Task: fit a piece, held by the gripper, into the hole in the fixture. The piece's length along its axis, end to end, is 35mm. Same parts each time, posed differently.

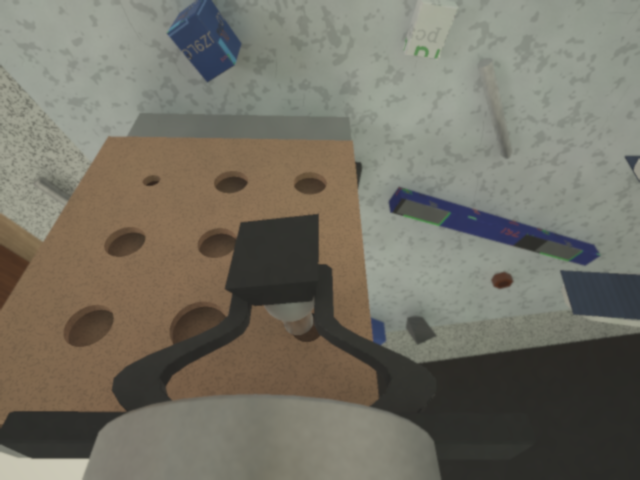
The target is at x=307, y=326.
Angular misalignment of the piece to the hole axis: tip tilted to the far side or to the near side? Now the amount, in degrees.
near side, 7 degrees
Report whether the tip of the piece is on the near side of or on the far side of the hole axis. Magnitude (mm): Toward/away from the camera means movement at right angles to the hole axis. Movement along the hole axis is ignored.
far side, 0.2 mm
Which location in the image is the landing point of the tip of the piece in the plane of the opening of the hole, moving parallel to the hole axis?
x=299, y=326

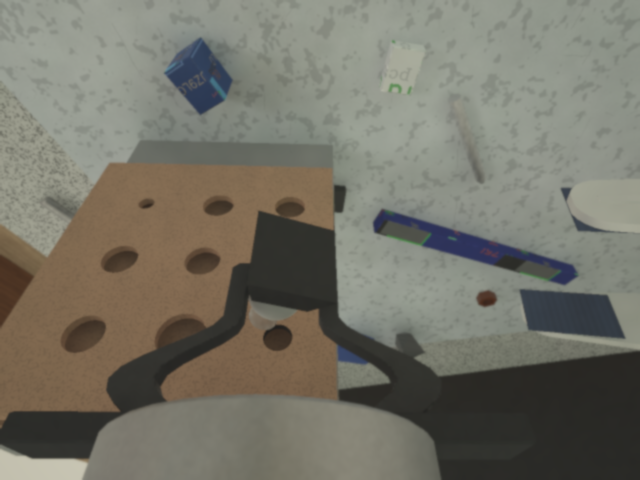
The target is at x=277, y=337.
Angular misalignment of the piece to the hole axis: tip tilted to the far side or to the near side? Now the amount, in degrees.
far side, 5 degrees
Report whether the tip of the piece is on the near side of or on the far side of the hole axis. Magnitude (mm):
near side, 2.0 mm
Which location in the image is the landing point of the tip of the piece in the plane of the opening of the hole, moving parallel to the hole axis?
x=267, y=344

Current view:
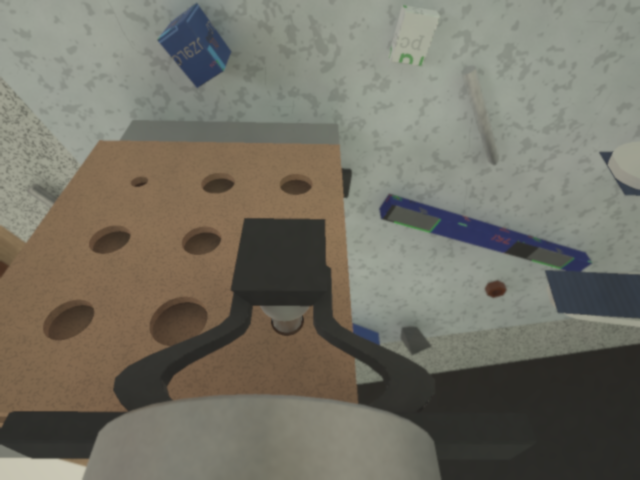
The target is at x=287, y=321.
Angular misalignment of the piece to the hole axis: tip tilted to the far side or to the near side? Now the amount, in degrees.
0 degrees
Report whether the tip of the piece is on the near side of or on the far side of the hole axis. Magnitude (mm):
0.0 mm
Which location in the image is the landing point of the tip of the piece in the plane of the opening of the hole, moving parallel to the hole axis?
x=287, y=321

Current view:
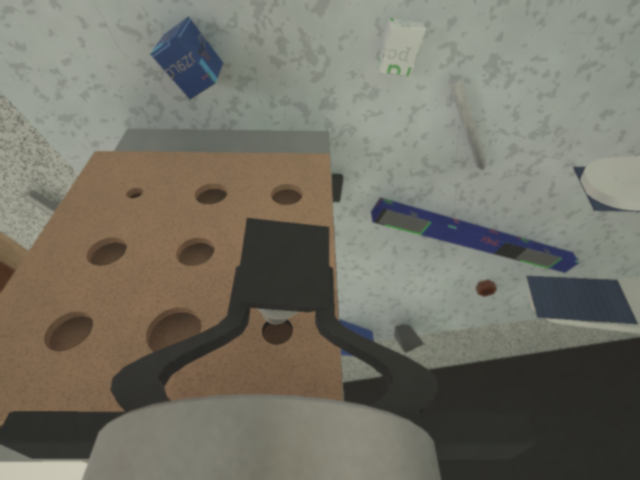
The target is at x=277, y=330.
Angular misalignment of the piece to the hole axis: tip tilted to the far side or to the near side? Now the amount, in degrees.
far side, 10 degrees
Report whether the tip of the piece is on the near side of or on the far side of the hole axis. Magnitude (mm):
far side, 2.7 mm
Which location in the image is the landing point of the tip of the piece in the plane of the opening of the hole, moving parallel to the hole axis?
x=277, y=323

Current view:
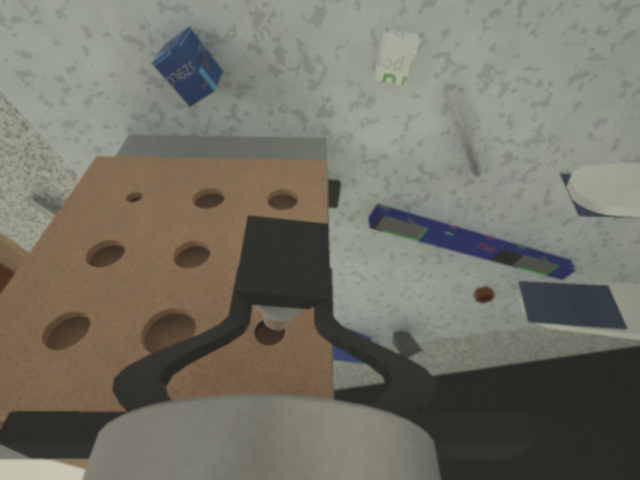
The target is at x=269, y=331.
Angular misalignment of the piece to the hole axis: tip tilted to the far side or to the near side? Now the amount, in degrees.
far side, 4 degrees
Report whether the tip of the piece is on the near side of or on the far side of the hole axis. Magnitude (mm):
near side, 1.9 mm
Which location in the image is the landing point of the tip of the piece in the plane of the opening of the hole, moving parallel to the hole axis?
x=279, y=334

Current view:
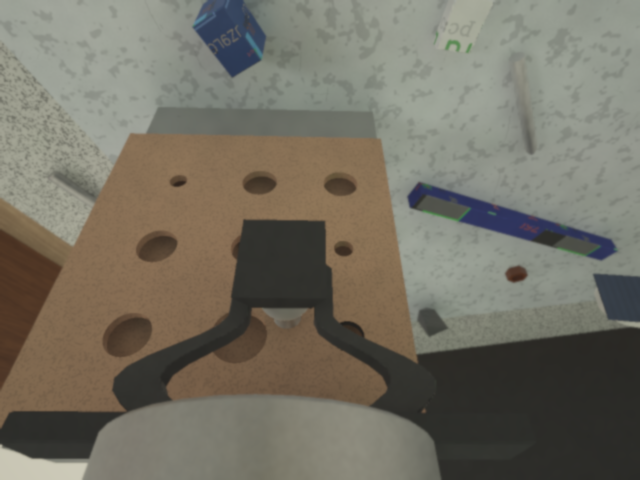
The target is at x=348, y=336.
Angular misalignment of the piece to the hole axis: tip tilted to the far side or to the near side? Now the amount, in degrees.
0 degrees
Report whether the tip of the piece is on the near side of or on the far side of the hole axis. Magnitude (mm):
far side, 5.5 mm
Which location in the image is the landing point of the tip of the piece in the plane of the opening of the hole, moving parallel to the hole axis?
x=287, y=317

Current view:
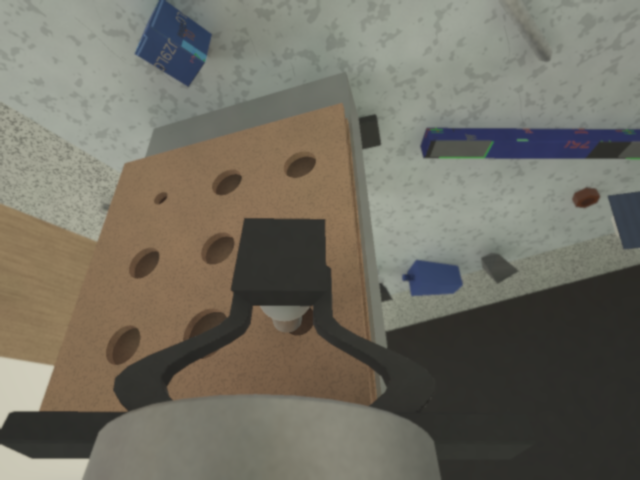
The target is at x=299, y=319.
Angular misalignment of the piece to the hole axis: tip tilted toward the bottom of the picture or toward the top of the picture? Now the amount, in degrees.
down, 10 degrees
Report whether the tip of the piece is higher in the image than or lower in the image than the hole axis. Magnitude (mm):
lower, 1.0 mm
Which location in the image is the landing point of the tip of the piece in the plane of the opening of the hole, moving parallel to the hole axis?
x=291, y=323

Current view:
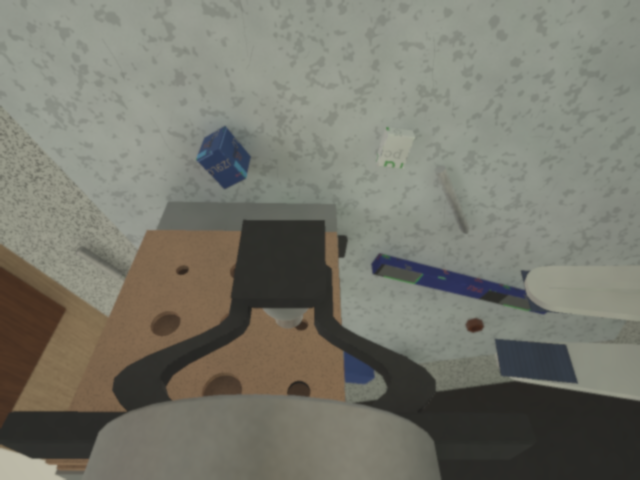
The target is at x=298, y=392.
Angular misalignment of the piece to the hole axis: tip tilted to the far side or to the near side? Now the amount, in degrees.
far side, 5 degrees
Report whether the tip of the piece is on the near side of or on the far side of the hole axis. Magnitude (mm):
near side, 0.4 mm
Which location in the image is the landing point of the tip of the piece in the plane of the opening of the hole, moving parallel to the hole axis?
x=294, y=393
